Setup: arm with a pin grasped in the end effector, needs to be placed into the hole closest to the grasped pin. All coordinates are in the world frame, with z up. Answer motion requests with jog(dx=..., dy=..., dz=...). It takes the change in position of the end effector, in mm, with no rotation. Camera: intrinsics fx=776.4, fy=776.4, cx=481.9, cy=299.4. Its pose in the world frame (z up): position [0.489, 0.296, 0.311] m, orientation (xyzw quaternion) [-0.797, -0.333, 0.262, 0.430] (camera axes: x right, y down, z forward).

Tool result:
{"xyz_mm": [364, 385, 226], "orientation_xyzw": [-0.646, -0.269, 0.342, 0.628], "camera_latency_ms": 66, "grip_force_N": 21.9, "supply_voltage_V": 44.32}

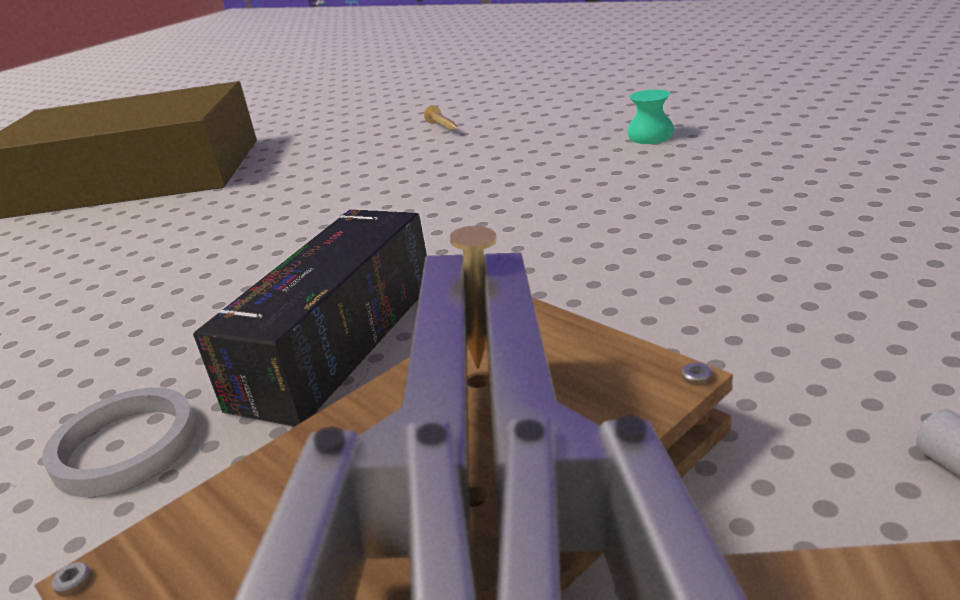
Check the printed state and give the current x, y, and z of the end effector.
[364, 385, 226]
